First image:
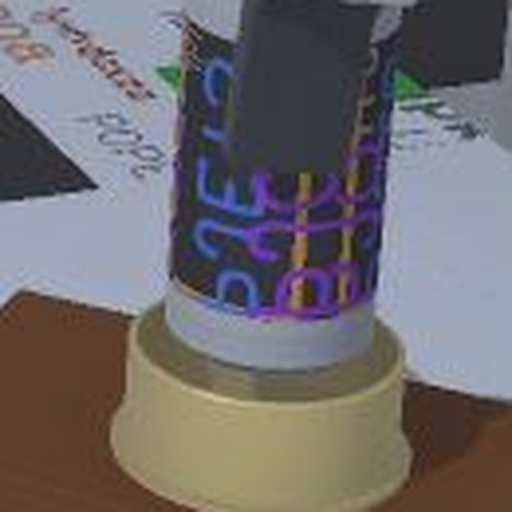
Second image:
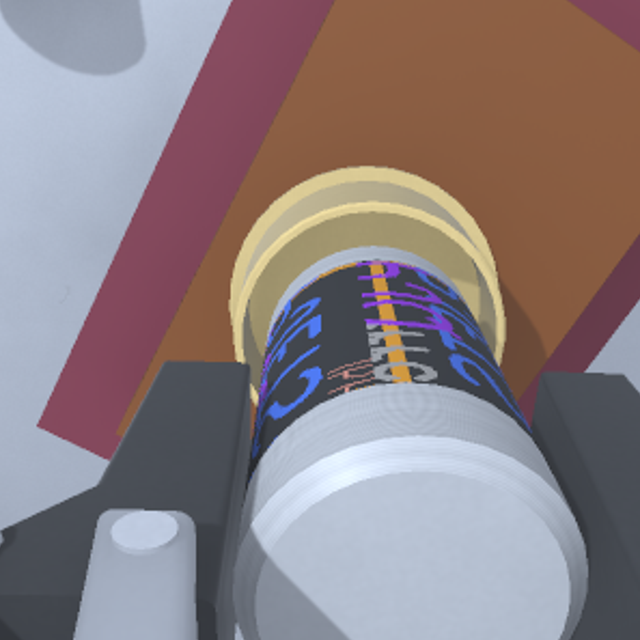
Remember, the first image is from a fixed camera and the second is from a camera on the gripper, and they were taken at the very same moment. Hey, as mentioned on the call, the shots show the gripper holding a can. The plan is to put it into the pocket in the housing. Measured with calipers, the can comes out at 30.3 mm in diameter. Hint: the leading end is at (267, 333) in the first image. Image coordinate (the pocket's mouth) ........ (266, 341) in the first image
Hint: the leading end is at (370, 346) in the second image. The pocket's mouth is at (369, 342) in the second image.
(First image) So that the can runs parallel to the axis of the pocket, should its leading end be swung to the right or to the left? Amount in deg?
0°
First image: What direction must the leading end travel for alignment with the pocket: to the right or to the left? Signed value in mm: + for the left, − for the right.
0.1
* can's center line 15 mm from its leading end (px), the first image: (274, 242)
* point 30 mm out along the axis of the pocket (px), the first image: (279, 157)
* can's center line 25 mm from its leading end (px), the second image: (381, 415)
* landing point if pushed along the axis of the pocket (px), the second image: (369, 343)
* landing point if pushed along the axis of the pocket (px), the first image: (267, 341)
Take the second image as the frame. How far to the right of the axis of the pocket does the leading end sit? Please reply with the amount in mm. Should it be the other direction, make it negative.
0.0
